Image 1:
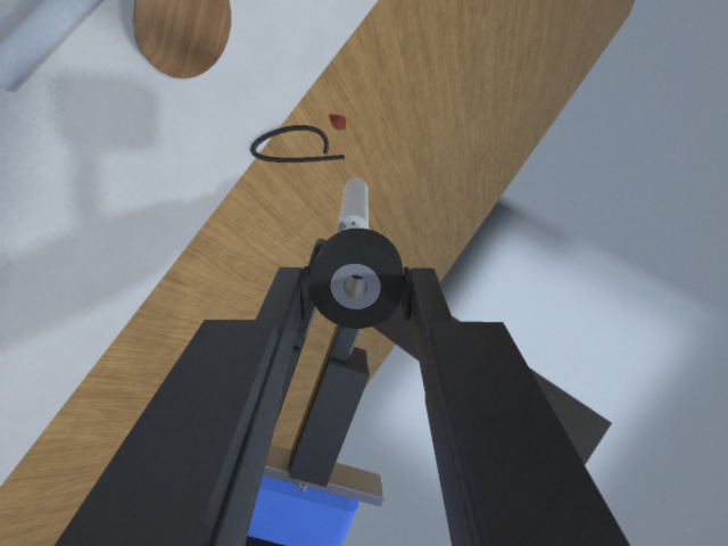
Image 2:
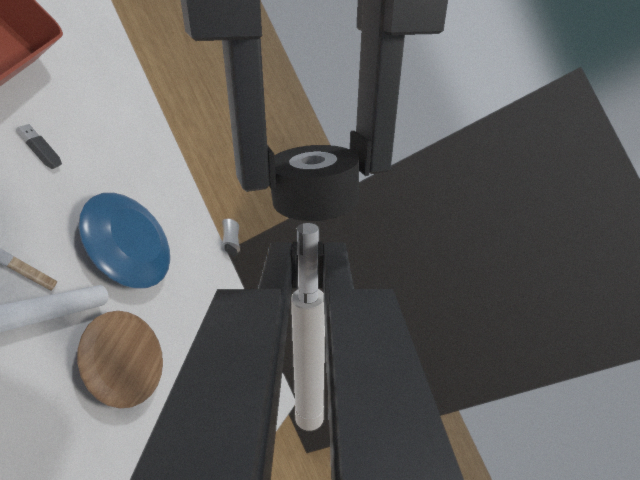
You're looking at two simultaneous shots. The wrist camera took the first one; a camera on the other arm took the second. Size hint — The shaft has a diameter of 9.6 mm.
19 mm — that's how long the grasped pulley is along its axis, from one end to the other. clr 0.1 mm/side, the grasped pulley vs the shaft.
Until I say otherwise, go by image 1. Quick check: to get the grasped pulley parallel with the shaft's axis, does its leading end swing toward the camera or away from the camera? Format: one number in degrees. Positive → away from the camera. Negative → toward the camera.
-1
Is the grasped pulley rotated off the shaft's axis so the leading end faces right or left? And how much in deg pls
4 degrees right
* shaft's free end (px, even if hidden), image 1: [350, 257]
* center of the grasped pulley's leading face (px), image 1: [359, 268]
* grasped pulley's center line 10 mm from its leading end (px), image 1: [357, 278]
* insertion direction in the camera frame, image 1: [0.02, -0.38, 0.93]
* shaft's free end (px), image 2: [307, 228]
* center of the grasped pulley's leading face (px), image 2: [315, 200]
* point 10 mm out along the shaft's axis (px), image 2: [307, 208]
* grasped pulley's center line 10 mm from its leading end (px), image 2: [314, 179]
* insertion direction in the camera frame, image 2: [0.00, 0.86, 0.51]
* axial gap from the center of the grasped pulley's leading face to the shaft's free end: 13 mm
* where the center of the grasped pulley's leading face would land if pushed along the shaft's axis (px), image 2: [315, 227]
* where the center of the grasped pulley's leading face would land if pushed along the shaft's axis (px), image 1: [359, 257]
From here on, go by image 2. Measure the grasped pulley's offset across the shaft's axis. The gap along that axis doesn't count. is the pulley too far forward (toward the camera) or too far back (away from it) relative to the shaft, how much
too far back, 1 mm
